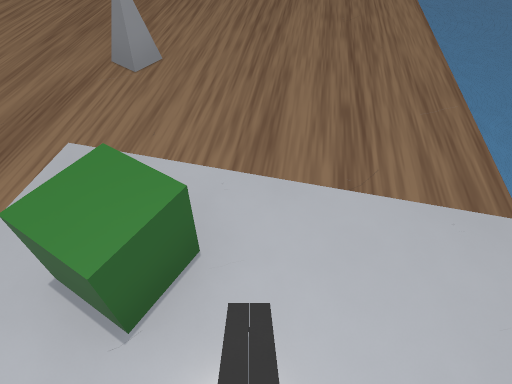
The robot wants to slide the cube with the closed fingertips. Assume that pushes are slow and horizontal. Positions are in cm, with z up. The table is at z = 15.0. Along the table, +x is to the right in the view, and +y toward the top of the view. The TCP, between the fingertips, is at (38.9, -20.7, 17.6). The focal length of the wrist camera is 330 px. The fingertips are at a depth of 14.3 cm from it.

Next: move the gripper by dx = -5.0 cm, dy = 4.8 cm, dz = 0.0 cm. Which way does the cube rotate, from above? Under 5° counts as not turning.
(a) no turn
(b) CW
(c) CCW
c
